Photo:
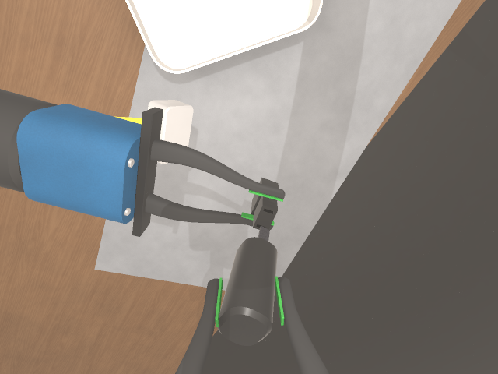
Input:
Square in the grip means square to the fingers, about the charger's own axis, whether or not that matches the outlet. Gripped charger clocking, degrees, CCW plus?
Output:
-30°
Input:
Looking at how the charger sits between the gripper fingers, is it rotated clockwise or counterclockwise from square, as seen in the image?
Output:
Clockwise
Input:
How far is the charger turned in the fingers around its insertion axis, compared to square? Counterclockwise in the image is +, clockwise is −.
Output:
-30°
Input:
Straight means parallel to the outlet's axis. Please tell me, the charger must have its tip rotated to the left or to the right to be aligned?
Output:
To the left.
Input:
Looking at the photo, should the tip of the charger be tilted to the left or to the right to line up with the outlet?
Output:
To the left.
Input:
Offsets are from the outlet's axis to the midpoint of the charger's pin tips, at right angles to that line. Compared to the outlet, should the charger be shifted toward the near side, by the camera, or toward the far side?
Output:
Toward the near side, 7.8 mm.
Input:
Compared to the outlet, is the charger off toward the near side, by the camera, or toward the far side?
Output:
Toward the far side, 7.8 mm.
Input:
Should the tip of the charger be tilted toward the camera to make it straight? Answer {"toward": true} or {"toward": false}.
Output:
{"toward": false}
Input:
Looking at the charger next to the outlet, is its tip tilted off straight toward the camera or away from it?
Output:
Its tip is tilted off toward the camera.
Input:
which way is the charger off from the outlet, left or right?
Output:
left
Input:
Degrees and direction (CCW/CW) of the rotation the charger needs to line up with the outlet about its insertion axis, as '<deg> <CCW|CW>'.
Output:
9 CCW
